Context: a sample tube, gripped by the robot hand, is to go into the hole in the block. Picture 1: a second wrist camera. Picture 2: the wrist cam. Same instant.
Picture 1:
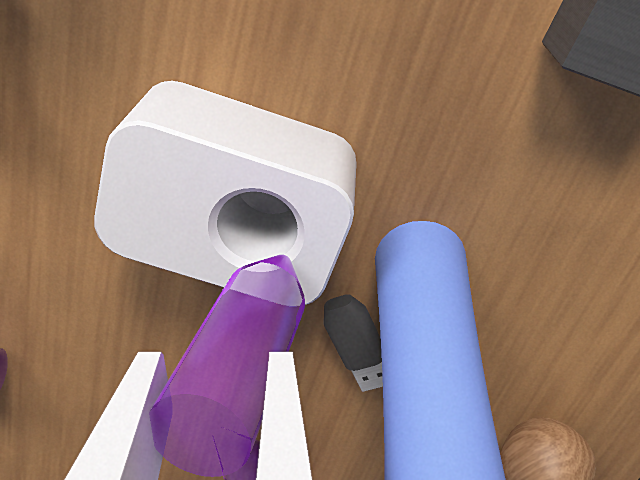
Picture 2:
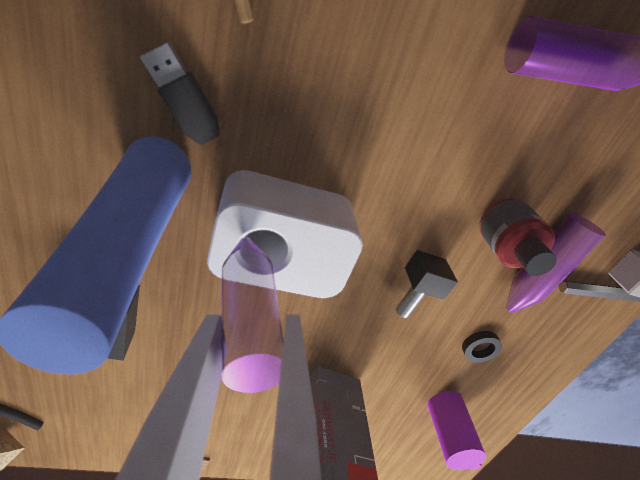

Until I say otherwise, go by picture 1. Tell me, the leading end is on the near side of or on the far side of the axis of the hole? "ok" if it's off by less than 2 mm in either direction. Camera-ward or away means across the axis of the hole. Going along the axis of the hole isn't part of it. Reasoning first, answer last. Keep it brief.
Picture 1: leading end at (282, 262), hole at (256, 231)
Picture 2: leading end at (245, 241), hole at (263, 252)
Let g be the gap along the axis, d the offset away from picture 1's camera, and s the offset to the right in picture 1
s ≈ 8.6 mm
In picture 1 it looks 5.8 mm out along the axis: 0.53 g + 0.85 d - 0.04 s = 5.8
In picture 2 it looks -4.0 mm out along the axis: 0.6 g - 0.8 d - 0.1 s = -4.0
Solving: g = 2.4 mm, d = 5.7 mm
So: far side
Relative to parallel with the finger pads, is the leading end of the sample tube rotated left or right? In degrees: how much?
11° right
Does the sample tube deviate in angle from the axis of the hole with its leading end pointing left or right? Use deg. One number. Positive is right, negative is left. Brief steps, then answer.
Leading end at (282, 262)
50 mm back along its center line: (222, 387)
If it were straight, that would be at (252, 402)
The difference has a component of 32.9 px left
At about 5.13 px/mm, that's 32.9 / 5.13 = 6.4 mm
Its rear end leans asin(6.4 / 50) = 7° that way, so its leading end points right
So: 7
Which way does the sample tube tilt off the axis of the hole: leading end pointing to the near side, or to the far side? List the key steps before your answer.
If it were straight, the sample tube would be seen about 34° from end-on
It's seen about 33° from end-on
Its rear end leans 34 - 33 = 1° to the near side, so its leading end points to the far side
So: far side
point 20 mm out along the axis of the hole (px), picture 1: (243, 275)
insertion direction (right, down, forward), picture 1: [0.07, -0.53, 0.85]
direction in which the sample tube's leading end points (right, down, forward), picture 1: [0.18, -0.46, 0.87]
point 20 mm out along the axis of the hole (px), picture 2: (261, 282)
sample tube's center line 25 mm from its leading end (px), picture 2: (248, 283)
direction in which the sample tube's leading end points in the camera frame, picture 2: [-0.18, -0.63, 0.75]
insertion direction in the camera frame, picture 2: [-0.07, -0.59, 0.81]
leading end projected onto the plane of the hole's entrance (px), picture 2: (245, 238)
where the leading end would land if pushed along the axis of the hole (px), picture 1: (283, 257)
